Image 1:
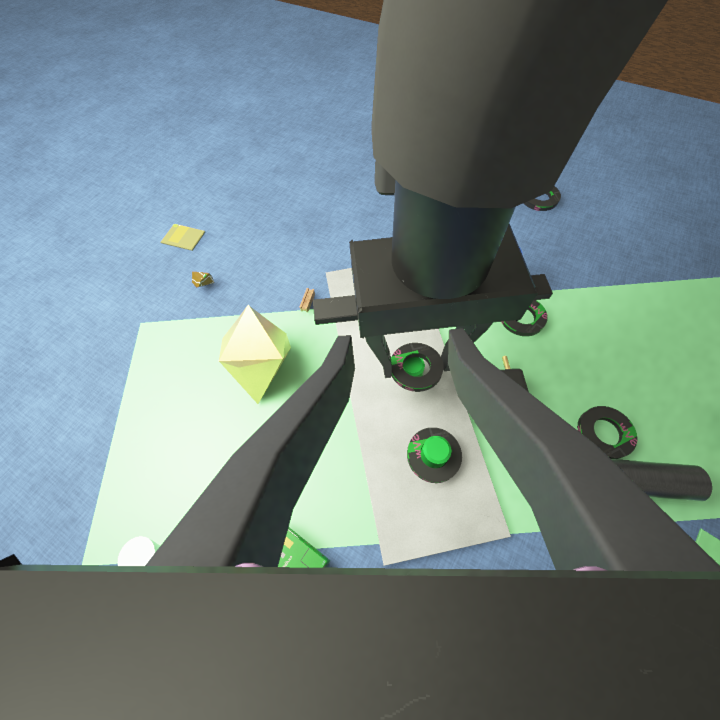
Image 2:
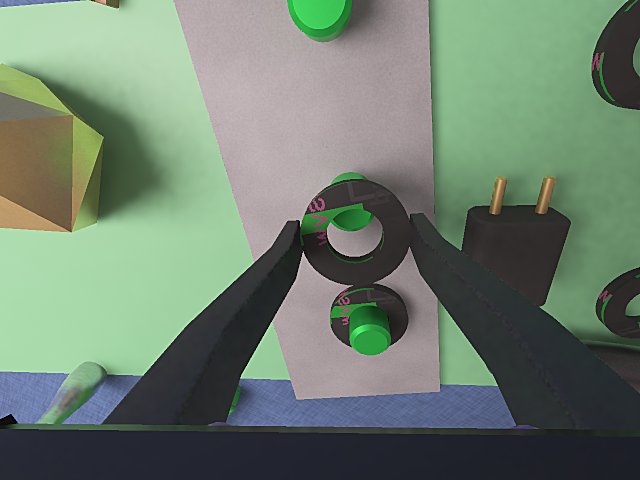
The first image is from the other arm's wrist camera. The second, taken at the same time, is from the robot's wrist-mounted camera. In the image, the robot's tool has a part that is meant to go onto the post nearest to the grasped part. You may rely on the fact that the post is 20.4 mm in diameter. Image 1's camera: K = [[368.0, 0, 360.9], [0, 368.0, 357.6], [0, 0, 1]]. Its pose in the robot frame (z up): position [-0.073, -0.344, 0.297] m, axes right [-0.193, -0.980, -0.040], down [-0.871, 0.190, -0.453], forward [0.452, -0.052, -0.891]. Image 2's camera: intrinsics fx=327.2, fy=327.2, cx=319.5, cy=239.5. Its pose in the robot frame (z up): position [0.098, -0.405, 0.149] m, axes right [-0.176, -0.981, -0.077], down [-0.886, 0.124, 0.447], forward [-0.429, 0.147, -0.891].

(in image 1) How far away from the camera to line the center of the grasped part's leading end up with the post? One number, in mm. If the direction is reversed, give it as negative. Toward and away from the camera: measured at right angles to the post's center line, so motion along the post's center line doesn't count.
+6.1
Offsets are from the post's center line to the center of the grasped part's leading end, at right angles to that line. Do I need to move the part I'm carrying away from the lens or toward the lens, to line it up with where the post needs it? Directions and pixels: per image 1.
I need to move it away from the lens.
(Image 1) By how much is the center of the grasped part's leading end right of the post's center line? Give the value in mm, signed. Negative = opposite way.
+3.4
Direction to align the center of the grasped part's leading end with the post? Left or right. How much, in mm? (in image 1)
3.4 mm left
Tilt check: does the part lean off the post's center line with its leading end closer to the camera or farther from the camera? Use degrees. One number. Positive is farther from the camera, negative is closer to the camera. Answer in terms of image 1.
-5
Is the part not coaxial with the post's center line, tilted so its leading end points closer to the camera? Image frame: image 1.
yes
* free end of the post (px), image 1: (412, 363)
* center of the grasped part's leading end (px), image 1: (415, 368)
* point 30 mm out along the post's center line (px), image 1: (415, 346)
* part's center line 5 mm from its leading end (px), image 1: (416, 365)
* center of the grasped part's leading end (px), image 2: (354, 231)
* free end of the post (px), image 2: (350, 210)
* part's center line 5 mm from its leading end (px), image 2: (354, 235)
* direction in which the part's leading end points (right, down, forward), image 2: [0.08, -0.36, 0.93]
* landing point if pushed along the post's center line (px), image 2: (354, 226)
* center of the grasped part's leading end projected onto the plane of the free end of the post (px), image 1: (415, 371)
